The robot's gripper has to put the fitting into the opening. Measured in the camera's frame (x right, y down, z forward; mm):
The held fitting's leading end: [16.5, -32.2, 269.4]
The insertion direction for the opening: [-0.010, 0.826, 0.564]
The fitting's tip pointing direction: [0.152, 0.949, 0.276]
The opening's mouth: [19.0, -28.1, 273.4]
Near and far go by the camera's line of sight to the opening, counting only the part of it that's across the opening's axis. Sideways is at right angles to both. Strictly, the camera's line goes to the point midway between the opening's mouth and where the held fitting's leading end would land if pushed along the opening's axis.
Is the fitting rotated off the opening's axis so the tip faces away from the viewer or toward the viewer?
toward
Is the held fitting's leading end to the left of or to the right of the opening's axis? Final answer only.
left
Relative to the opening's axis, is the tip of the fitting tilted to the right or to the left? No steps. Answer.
right
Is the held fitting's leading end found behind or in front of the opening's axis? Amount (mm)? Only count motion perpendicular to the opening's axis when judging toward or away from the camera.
1.3 mm in front
